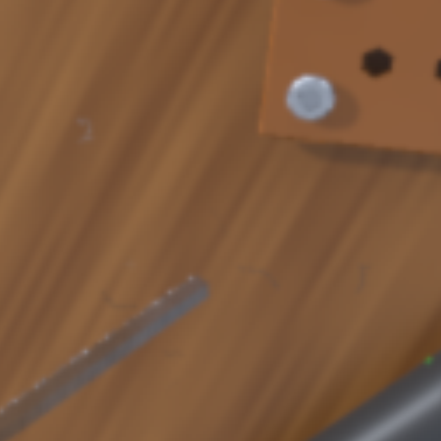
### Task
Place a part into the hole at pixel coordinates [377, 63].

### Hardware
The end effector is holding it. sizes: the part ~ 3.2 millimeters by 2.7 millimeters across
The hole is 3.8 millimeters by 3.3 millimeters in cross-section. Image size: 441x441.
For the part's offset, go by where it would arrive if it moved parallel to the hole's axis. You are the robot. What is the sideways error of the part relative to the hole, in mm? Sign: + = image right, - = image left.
-9.0 mm
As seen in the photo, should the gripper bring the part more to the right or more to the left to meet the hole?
It should bring it more to the right.
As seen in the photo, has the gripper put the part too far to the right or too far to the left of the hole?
It has put it too far to the left.
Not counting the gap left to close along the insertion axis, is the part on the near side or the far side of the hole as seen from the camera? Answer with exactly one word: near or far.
far
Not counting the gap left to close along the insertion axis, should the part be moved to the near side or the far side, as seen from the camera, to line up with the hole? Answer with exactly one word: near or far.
near
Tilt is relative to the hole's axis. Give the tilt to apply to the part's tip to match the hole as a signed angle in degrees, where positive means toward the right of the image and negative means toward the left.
-17°
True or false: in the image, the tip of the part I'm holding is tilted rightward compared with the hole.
True
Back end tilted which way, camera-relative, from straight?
Away from the camera.
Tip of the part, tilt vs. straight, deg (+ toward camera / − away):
10°
